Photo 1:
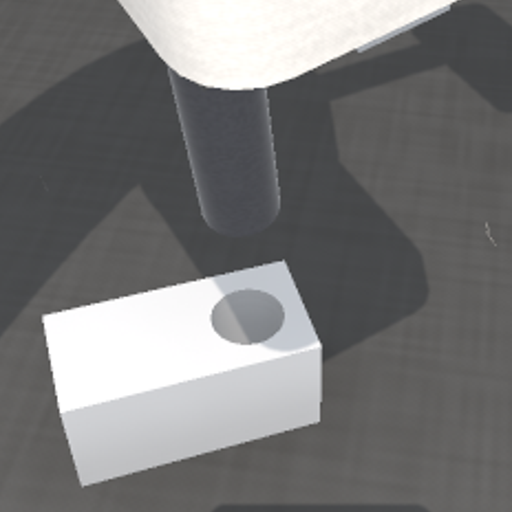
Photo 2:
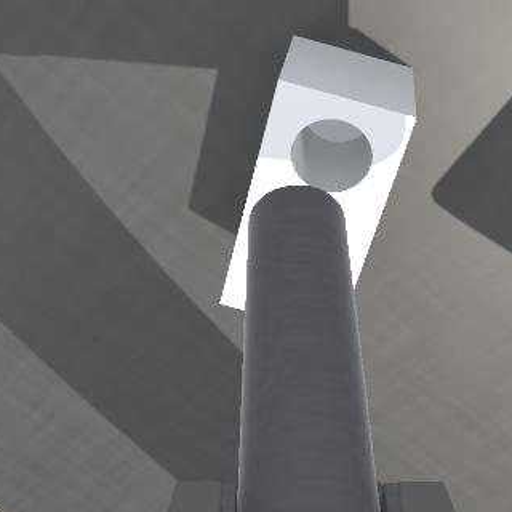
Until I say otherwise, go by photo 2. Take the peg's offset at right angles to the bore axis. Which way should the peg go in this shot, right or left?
It should go right.
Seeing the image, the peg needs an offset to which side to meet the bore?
The right
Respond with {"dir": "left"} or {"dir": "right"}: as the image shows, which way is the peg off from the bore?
{"dir": "left"}
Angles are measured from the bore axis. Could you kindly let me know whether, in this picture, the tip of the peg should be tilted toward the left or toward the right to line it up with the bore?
The tip should be tilted toward the right.
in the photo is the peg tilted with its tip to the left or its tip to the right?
left
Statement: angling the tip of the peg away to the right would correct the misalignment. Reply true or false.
true
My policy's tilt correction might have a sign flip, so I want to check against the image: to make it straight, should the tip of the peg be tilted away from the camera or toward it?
The tip should be tilted away from the camera.
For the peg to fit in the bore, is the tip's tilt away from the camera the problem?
No
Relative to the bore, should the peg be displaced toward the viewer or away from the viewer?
Away from the viewer
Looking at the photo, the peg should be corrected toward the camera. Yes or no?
No
